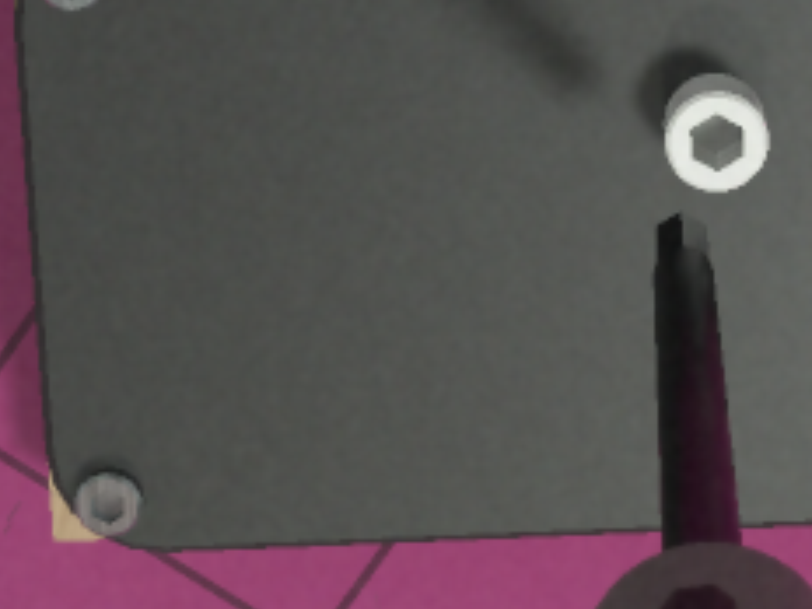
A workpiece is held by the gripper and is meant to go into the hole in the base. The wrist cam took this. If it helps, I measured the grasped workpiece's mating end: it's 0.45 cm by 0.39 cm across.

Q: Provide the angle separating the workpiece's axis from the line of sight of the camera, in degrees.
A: 15.7
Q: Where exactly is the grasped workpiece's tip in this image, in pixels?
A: [681, 238]
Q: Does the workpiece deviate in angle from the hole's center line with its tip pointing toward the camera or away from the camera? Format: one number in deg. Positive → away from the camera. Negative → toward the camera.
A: +2.0
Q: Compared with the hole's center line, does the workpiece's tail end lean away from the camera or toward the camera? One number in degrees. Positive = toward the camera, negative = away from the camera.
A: +2.0
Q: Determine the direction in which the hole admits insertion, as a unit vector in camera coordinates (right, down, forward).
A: [-0.04, -0.18, 0.98]
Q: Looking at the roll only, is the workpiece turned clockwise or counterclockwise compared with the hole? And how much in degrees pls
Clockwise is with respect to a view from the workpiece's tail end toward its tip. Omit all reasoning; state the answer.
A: 1.5° clockwise
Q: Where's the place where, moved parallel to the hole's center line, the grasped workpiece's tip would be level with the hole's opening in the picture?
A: [677, 186]
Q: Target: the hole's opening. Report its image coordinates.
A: [716, 142]
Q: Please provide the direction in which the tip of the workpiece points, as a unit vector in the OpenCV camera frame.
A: [-0.04, -0.14, 0.99]
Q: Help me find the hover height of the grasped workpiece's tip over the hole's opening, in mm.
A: 14
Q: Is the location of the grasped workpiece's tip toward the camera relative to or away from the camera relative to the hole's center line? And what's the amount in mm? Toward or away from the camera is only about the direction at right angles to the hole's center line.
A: 3 mm away
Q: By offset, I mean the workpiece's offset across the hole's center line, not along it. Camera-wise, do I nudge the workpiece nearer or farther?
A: nearer
